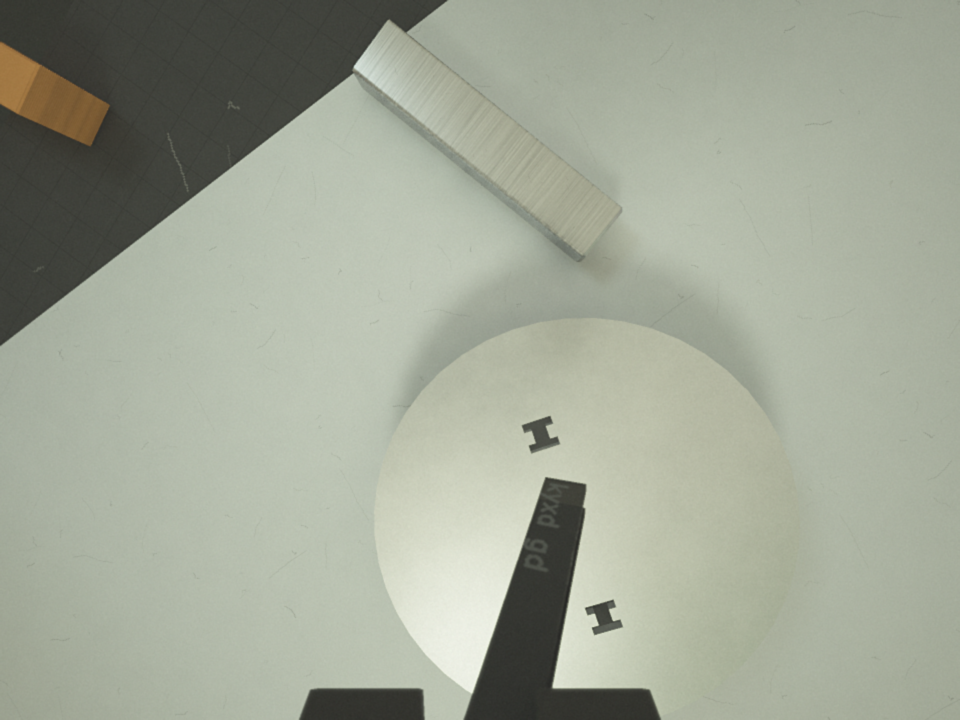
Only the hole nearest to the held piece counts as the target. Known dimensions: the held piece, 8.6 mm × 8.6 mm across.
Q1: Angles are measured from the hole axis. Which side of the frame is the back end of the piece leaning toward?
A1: Left
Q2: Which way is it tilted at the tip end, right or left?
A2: right
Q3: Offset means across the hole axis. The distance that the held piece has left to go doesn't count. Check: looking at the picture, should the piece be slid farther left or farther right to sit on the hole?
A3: Farther left
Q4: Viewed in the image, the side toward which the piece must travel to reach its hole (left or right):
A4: Left
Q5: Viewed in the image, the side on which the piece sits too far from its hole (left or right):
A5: Right
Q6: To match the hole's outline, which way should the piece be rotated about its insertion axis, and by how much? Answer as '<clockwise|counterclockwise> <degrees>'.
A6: counterclockwise 20
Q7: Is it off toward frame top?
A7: No
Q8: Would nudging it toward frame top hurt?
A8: No
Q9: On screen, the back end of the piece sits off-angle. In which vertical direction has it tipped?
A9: Down
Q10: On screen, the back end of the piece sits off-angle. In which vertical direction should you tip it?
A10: Up
